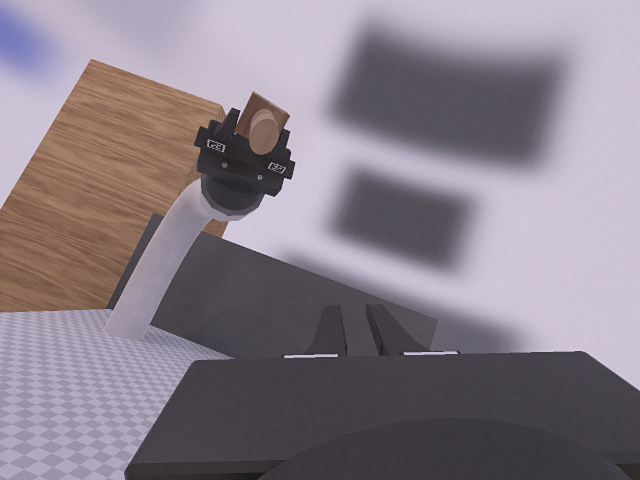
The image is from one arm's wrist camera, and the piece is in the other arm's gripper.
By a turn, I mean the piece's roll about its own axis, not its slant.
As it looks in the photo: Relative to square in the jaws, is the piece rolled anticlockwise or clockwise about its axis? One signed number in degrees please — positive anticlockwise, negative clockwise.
-9
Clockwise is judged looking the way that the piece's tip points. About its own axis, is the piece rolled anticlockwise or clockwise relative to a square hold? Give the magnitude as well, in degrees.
Anticlockwise, 9 degrees
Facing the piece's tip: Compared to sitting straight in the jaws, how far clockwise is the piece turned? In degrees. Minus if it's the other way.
9
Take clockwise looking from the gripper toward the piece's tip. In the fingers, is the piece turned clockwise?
No
